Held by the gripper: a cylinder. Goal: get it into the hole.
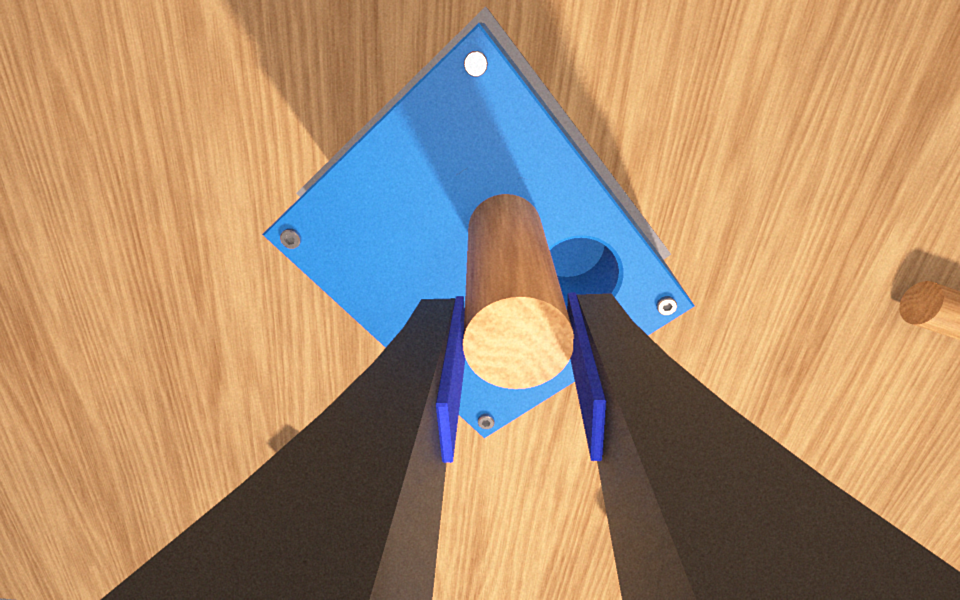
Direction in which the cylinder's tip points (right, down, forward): [0.00, -0.49, 0.87]
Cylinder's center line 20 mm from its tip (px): (509, 265)
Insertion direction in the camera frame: [0.04, -0.46, 0.88]
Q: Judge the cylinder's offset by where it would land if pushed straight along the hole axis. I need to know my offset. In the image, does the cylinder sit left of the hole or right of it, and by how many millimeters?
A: Left of it, 15.9 mm
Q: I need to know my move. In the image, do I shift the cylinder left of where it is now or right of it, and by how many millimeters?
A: Right of it, 15.9 mm
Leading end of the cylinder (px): (504, 229)
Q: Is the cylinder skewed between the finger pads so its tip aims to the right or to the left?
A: Left
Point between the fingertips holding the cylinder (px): (516, 318)
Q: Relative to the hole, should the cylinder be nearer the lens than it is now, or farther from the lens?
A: Farther
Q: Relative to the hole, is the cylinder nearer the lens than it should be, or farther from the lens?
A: Nearer
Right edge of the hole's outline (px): (619, 270)
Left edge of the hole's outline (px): (538, 284)
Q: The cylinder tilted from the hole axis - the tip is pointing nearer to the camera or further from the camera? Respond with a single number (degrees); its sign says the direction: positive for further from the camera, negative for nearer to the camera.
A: -2.3
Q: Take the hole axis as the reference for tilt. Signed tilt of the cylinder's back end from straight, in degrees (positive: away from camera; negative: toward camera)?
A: +2.3°
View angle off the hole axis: 26.3°
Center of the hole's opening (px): (578, 277)
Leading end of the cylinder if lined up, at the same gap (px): (579, 280)
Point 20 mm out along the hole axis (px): (589, 315)
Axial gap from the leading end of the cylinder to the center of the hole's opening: 2.1 mm
